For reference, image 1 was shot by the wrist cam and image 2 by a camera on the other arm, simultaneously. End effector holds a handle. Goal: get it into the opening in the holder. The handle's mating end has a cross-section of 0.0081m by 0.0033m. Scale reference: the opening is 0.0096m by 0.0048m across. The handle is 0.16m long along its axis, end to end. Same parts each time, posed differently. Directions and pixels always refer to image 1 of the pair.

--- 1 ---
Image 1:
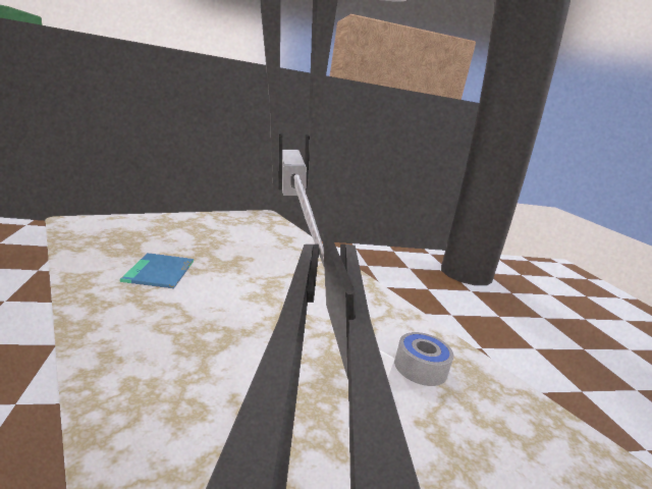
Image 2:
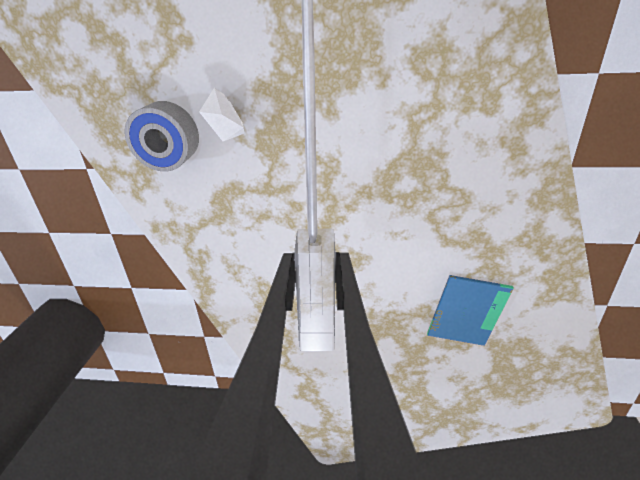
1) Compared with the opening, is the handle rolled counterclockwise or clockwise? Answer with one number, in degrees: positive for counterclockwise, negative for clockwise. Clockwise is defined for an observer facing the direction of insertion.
5
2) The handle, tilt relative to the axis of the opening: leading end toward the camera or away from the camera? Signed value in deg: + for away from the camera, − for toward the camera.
1
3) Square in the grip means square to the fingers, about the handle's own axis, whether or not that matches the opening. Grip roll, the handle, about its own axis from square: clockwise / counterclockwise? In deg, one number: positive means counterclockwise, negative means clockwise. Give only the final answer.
3
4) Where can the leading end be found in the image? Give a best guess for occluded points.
(296, 179)
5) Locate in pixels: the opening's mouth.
(294, 181)
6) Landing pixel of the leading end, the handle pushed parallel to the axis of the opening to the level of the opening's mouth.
(296, 178)

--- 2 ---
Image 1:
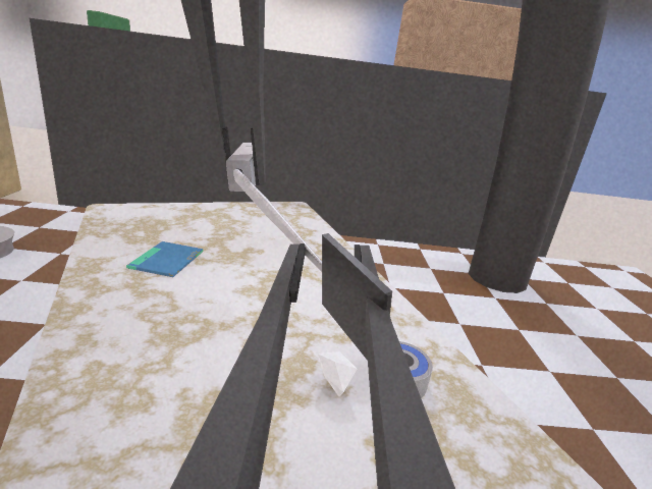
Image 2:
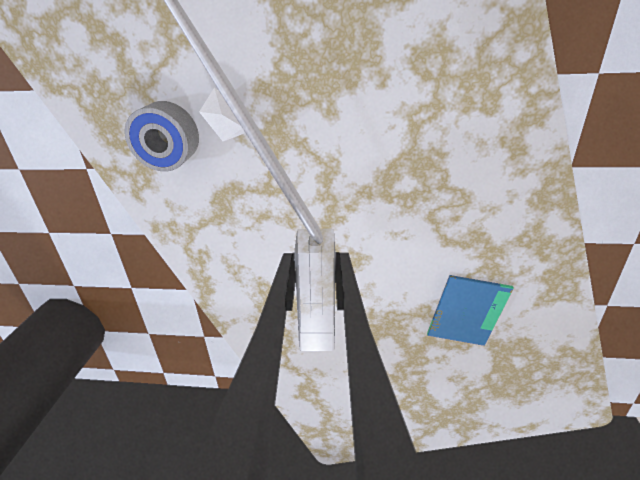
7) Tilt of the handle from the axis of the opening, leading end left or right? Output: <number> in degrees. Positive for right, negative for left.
-29
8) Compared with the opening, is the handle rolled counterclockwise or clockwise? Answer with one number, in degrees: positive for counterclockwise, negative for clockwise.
0
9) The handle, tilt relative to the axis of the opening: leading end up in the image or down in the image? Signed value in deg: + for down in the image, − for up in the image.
-1
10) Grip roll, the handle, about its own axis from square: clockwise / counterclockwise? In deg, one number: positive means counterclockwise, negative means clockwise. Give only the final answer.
0
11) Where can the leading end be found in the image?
(235, 173)
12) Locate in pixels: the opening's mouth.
(239, 176)
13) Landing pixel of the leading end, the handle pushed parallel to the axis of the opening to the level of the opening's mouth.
(235, 173)

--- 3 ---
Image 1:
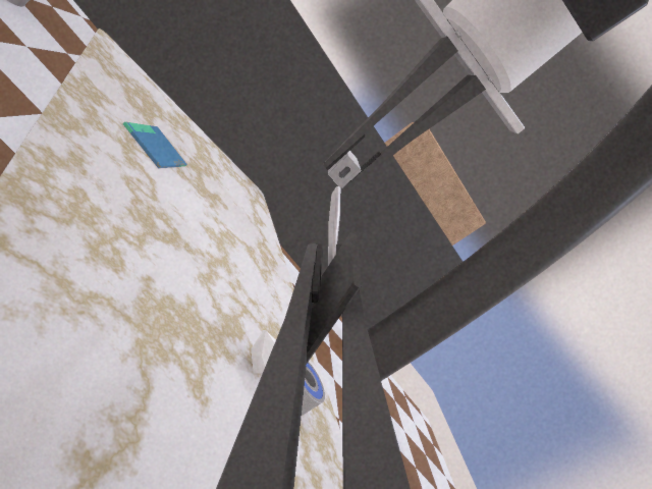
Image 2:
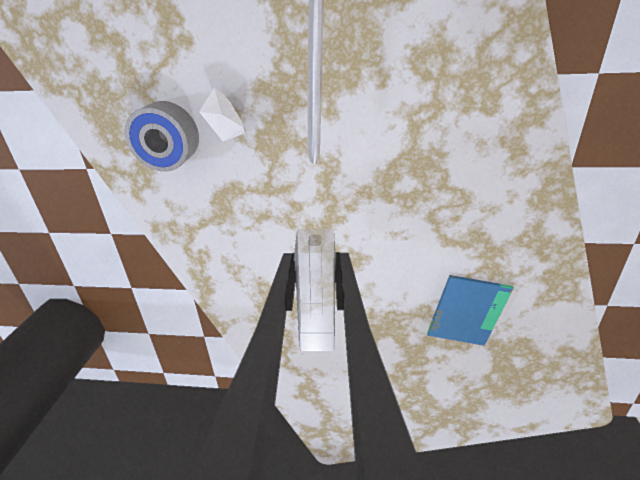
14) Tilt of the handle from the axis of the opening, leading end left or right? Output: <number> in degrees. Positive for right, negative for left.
2
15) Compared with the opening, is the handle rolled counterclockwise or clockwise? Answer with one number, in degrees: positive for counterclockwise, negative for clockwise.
17
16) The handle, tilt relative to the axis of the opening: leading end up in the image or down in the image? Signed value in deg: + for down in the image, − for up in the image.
1
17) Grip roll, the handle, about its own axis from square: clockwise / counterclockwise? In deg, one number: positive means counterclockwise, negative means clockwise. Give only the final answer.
-30
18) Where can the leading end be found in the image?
(336, 190)
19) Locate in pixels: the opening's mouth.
(344, 172)
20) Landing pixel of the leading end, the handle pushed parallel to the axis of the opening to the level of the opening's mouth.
(335, 181)

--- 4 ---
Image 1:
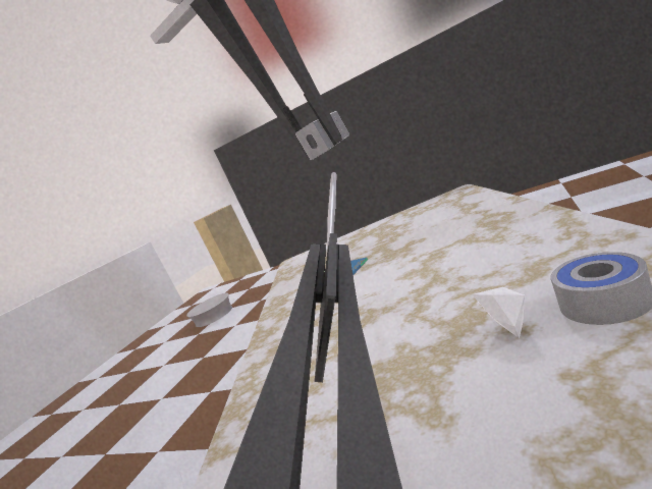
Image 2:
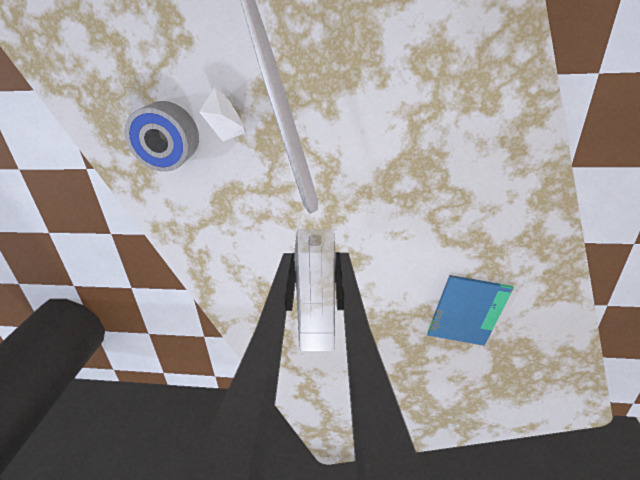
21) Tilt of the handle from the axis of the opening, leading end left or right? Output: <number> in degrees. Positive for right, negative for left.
-18
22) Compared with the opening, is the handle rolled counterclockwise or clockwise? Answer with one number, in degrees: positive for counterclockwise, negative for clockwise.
-39
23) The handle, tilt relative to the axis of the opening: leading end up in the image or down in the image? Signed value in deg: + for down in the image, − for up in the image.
2
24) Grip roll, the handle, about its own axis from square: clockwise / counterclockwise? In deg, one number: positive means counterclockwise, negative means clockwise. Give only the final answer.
-7
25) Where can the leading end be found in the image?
(333, 176)
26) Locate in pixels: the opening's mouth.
(311, 141)
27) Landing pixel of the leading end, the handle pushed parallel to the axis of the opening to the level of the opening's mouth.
(333, 176)

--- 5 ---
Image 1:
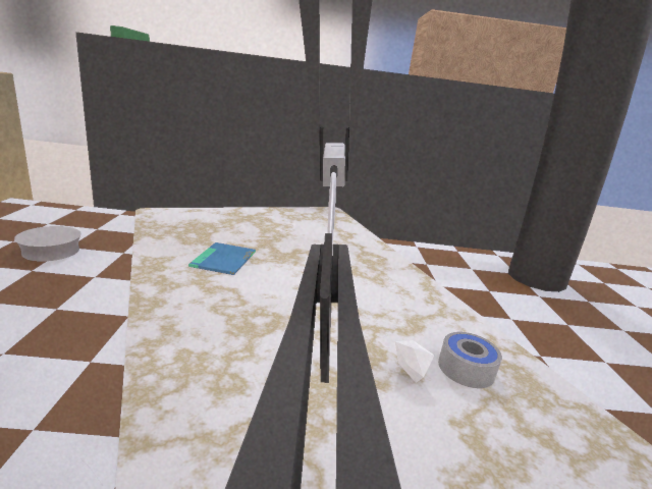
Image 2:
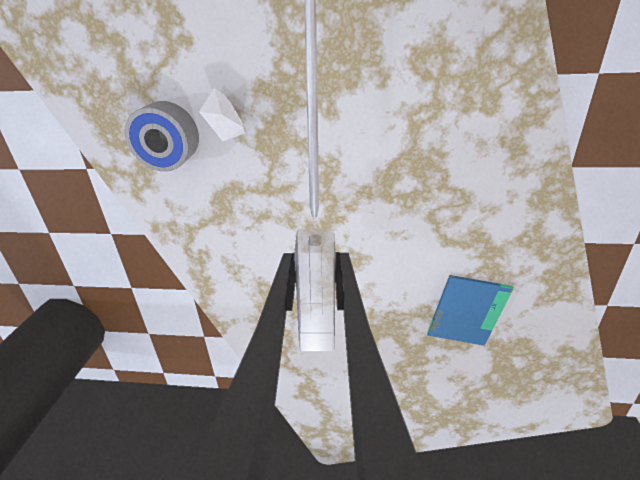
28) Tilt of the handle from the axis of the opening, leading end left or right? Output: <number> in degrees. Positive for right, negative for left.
0
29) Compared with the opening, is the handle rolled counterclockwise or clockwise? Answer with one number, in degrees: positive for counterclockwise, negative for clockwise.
0
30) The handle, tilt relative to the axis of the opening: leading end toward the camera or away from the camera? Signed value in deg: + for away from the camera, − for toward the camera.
0
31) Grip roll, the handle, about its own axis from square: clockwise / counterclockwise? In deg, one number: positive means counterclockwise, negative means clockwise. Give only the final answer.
0
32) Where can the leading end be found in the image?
(333, 176)
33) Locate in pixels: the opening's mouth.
(333, 172)
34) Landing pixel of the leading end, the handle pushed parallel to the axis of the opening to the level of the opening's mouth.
(333, 172)
